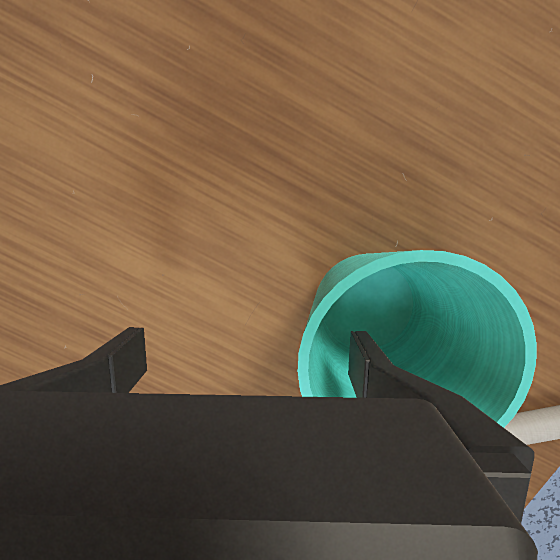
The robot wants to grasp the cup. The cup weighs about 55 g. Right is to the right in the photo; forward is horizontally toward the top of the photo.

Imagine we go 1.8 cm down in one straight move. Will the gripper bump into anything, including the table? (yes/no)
no
